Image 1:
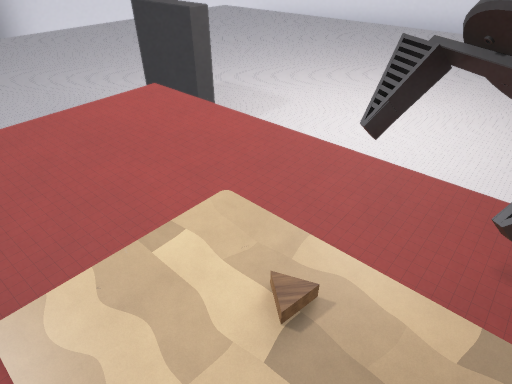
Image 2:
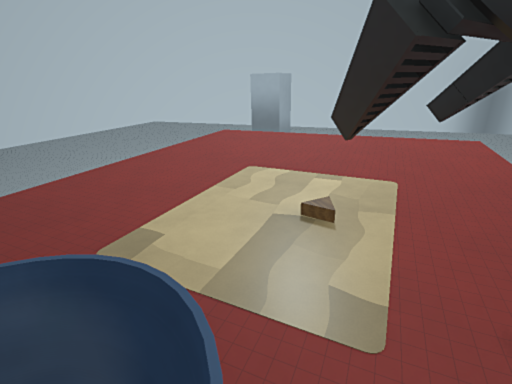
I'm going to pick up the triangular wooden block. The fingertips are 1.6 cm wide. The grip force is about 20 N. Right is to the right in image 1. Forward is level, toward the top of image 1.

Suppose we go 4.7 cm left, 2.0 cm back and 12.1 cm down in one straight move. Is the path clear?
No
